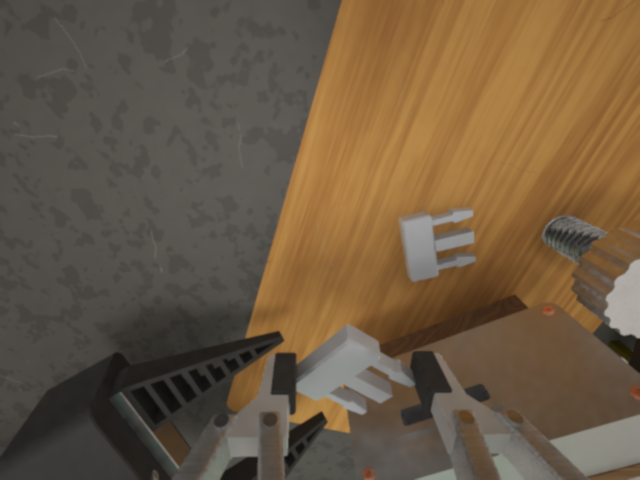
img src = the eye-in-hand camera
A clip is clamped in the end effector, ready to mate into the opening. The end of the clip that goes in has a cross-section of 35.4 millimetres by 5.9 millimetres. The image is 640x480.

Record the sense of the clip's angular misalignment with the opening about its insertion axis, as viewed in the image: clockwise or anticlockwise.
clockwise
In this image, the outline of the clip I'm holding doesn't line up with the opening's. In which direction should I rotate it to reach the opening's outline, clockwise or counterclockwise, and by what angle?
Counterclockwise, 9°.
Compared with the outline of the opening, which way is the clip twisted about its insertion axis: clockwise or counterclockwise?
It's twisted clockwise.
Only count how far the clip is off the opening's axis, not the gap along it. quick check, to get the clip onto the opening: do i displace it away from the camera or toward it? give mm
toward the camera, 5.7 mm
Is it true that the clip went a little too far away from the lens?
Yes
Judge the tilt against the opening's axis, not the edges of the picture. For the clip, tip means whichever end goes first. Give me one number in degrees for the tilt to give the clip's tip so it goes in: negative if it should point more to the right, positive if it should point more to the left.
+27°
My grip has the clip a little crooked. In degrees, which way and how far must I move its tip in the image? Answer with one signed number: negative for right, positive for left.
27°
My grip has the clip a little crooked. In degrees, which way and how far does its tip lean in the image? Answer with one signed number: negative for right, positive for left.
-27°
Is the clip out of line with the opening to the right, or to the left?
left
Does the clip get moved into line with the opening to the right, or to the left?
right
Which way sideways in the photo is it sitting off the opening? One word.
left
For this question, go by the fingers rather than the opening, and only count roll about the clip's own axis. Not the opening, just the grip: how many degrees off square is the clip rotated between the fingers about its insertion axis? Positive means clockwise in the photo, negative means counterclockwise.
8°
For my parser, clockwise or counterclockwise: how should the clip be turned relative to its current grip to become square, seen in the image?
counterclockwise
